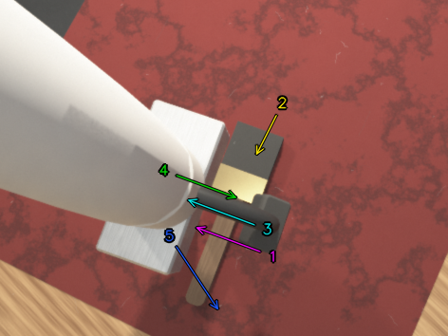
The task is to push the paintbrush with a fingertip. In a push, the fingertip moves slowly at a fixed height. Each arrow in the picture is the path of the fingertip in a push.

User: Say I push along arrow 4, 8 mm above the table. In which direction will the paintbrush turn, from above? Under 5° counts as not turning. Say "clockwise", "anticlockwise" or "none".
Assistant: none
